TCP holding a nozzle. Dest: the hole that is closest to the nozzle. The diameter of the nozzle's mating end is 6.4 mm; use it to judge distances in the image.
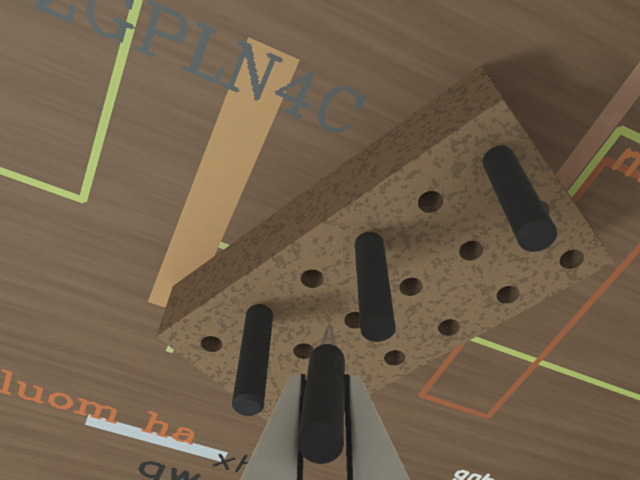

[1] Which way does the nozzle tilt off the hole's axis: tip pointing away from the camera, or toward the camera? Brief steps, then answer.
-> If it were straight, the nozzle would be seen about 42° from end-on
It's seen about 21° from end-on
Its rear end leans 42 - 21 = 21° toward the camera, so its tip points away from the camera
Final answer: away
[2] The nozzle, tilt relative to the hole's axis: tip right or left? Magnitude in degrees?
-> right, 2 degrees
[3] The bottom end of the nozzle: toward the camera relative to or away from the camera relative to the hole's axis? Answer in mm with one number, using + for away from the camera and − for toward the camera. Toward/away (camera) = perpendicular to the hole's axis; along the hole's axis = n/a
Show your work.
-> Tip at (329, 326), hole at (312, 278)
Gap along the axis ≈ 21.6 mm
Pushed straight in, it lands at (329, 279)
Its miss has a component of 0.2 px away from the camera
Scale that way ≈ 2.55 px/mm
Offset = 0.2 / 2.55 = 0.1 mm
Final answer: 0.1
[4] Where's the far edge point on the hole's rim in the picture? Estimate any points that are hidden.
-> (312, 288)
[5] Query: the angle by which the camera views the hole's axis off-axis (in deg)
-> 38 degrees
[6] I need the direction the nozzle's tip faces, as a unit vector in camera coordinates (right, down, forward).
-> [0.04, -0.23, 0.97]
